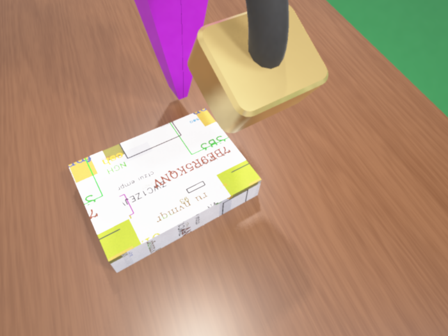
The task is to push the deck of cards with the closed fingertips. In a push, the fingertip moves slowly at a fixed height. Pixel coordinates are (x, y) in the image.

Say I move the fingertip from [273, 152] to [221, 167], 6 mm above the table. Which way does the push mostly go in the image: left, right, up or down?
left

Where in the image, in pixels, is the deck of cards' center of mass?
[166, 180]

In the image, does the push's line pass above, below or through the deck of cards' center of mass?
Through it

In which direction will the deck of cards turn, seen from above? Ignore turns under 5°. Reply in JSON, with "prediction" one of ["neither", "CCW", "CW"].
{"prediction": "neither"}
